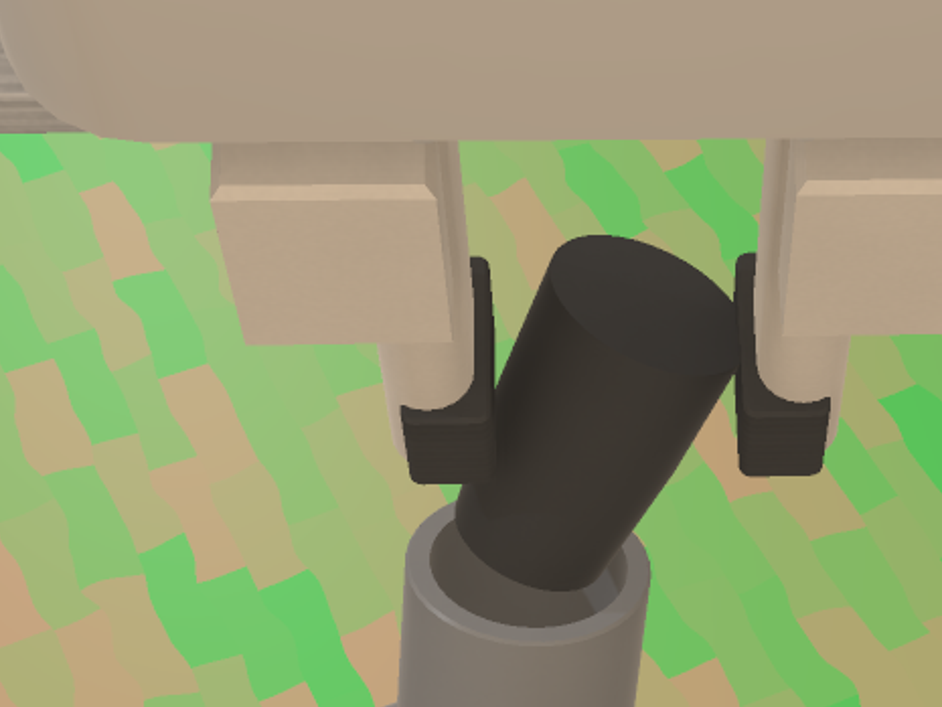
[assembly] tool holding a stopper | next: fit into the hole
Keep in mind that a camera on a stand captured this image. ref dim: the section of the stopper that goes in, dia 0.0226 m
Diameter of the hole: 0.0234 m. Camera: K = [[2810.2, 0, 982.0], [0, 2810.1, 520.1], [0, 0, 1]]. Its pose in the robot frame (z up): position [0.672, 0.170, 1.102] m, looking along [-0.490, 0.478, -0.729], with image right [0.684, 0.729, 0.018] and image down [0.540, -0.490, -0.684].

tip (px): [531, 534]
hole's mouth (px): [529, 562]
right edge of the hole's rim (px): [627, 571]
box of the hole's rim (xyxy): [429, 500, 627, 627]
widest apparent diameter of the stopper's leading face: 163 px
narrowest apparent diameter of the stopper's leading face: 96 px
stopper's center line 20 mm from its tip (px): [595, 409]
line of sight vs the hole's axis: 49.9°
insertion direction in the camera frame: [-0.17, 0.77, 0.61]
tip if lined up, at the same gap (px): [531, 535]
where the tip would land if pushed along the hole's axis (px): [528, 561]
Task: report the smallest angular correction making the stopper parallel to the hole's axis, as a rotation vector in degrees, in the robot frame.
[14, -10, 2]
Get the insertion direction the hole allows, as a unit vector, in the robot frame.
[0.00, -0.21, -0.98]
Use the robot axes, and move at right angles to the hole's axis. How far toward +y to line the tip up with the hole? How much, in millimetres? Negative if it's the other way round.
-0.1
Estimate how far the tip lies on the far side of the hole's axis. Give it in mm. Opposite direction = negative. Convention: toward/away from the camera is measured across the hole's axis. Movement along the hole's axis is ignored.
0.2
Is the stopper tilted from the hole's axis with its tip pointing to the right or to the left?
left
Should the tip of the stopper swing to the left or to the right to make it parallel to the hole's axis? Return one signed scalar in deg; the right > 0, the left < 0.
17.5
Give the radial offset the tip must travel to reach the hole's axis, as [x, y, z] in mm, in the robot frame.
[0.3, -0.1, 0.0]
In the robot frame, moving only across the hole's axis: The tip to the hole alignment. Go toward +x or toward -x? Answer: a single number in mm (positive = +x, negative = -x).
0.3
